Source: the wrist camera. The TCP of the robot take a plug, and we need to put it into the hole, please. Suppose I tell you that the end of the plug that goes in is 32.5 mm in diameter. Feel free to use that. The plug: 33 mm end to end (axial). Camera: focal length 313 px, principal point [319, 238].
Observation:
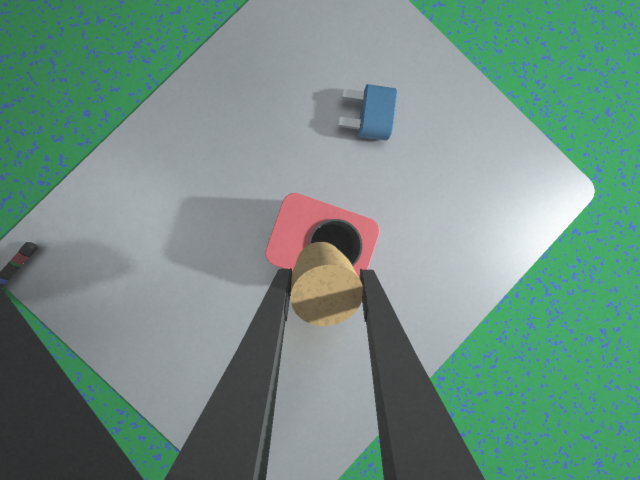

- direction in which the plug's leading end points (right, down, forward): [-0.11, -0.42, 0.90]
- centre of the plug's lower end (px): [319, 262]
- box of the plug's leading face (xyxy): [296, 241, 341, 281]
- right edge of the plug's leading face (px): [341, 261]
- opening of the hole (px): [335, 245]
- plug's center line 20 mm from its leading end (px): [323, 281]
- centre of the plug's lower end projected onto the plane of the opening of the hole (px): [317, 259]
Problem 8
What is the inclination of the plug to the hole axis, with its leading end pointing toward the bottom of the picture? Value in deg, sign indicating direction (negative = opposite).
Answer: -26
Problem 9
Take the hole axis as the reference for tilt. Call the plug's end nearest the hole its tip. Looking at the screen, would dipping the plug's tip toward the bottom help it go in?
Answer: Yes
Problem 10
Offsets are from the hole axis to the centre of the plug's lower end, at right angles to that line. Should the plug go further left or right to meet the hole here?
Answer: right
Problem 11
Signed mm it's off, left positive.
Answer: 12.3 mm
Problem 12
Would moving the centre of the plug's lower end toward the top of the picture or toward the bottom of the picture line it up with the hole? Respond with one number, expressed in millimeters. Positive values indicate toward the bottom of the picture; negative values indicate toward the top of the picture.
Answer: -9.4
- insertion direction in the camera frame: [-0.05, 0.02, 1.00]
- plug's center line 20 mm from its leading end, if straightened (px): [321, 264]
